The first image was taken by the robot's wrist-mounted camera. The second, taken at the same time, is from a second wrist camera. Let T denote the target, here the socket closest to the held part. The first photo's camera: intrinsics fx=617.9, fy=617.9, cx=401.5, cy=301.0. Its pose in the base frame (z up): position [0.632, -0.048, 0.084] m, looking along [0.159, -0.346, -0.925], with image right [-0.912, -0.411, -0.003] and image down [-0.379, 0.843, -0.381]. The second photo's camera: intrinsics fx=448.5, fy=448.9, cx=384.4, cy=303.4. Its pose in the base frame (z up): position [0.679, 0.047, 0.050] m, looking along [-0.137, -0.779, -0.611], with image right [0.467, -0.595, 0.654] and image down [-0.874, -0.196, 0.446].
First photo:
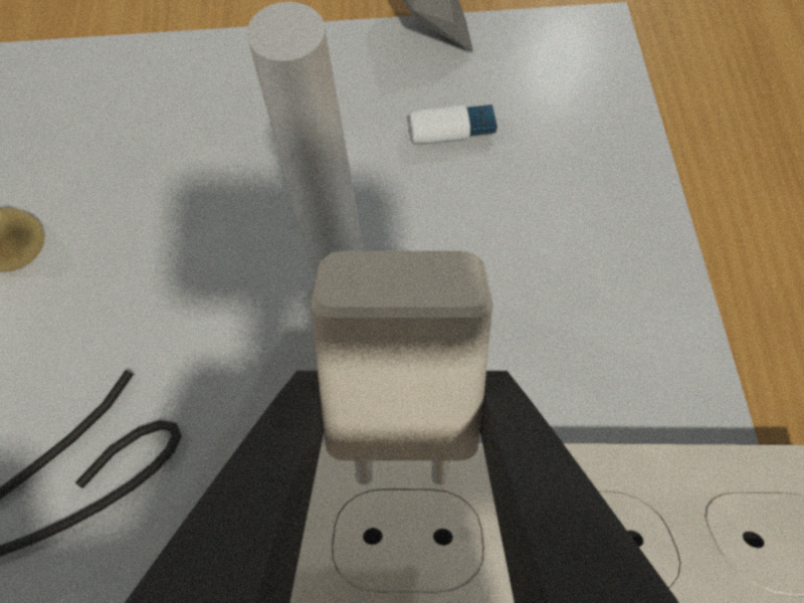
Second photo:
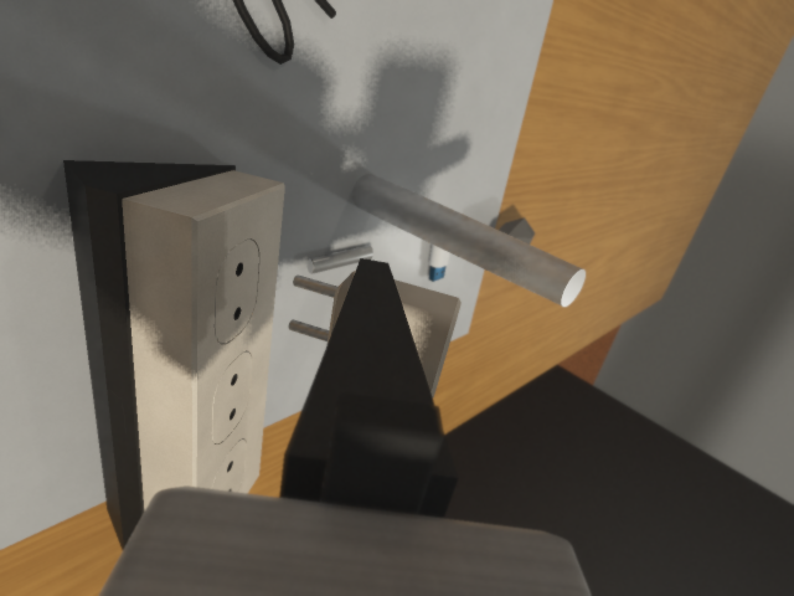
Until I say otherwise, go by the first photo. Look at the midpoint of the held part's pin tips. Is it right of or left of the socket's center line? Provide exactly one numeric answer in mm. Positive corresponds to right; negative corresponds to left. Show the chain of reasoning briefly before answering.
Tip at (401, 479), socket at (407, 536)
Gap along the axis ≈ 21.8 mm
Pushed straight in, it lands at (401, 534)
Its miss has a component of 6.1 px left
Scale that way ≈ 3.7 px/mm
Offset = 6.1 / 3.7 = 1.6 mm
Final answer: -1.6

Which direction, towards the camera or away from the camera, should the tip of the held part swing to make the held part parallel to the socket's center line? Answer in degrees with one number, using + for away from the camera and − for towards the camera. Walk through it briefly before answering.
If it were straight, the held part would be seen about 41° from end-on
It's seen about 39° from end-on
Its rear end leans 41 - 39 = 2° towards the camera, so its tip points away from the camera
Final answer: -2

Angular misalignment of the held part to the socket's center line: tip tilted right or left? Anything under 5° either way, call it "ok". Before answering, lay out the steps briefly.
Tip at (401, 479)
50 mm back along its center line: (401, 319)
If it were straight, that would be at (402, 314)
The difference has a component of 0.4 px left
At about 4.83 px/mm, that's 0.4 / 4.83 = 0.1 mm
Its rear end leans asin(0.1 / 50) = 0° that way
Final answer: ok

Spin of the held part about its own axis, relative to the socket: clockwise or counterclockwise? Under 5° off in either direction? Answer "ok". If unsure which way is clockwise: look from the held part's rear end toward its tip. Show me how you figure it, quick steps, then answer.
Across its tip, its midline runs from (355, 479) to (448, 479)
Matched to the socket, that would run from (356, 478) to (448, 479)
So it's rolled about 0°
Final answer: ok

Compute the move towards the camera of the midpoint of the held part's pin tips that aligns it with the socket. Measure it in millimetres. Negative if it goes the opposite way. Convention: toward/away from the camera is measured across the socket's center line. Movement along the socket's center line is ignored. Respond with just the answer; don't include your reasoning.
+0.5

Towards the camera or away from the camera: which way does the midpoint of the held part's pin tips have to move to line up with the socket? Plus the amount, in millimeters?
Towards, 0.5 mm
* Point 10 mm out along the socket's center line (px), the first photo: (408, 512)
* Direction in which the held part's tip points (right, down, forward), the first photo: [0.00, 0.82, 0.57]
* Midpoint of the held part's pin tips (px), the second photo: (292, 302)
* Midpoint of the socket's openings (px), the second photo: (238, 292)
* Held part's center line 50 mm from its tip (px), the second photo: (420, 341)
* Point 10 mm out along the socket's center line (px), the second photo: (262, 298)
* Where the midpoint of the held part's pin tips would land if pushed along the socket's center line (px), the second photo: (239, 287)
